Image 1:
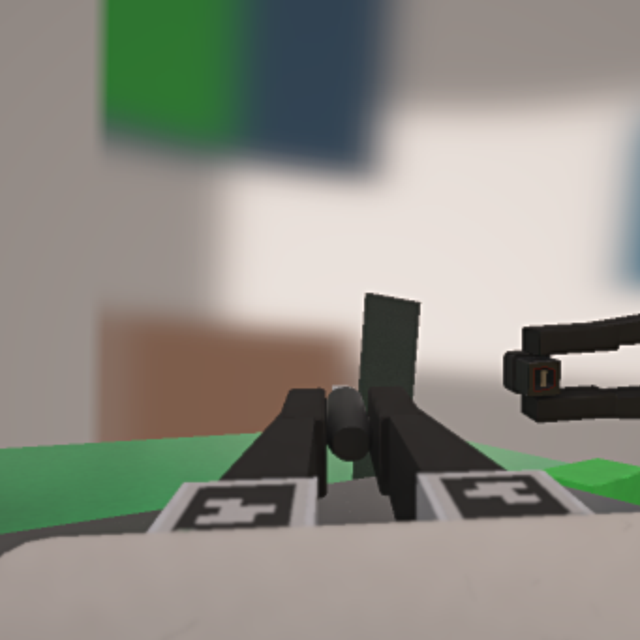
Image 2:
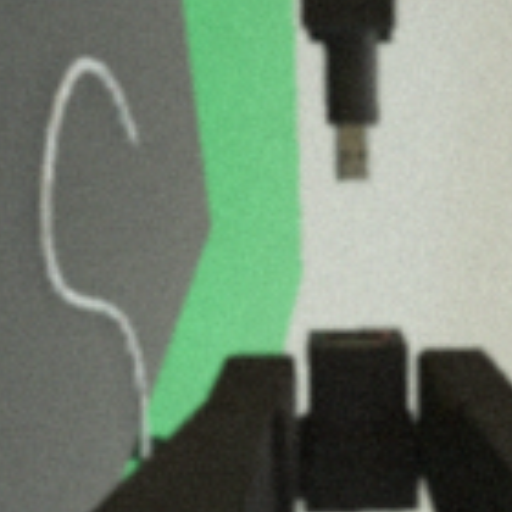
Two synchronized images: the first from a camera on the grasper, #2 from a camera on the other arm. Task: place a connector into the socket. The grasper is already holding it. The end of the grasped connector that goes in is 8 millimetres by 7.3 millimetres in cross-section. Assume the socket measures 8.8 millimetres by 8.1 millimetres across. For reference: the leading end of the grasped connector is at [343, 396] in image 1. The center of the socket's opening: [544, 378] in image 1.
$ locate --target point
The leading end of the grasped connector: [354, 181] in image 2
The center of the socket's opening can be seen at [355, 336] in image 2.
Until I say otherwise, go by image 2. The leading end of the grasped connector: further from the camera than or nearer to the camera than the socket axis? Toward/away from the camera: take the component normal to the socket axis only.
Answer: Further
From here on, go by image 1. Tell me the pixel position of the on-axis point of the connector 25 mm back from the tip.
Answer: [346, 414]
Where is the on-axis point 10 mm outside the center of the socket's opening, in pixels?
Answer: [556, 383]
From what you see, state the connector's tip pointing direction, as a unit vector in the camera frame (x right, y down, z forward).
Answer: [-0.07, -0.23, 0.97]
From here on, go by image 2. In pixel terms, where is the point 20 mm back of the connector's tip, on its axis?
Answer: [351, 87]
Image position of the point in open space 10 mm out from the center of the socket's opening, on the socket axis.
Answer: [354, 266]
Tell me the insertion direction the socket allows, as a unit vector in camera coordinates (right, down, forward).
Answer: [0.02, 0.97, 0.23]
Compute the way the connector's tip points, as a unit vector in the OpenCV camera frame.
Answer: [0.02, 0.97, 0.24]
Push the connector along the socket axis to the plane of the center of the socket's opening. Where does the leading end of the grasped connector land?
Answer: [356, 268]
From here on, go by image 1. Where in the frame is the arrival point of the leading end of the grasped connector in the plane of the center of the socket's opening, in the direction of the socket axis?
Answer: [341, 385]
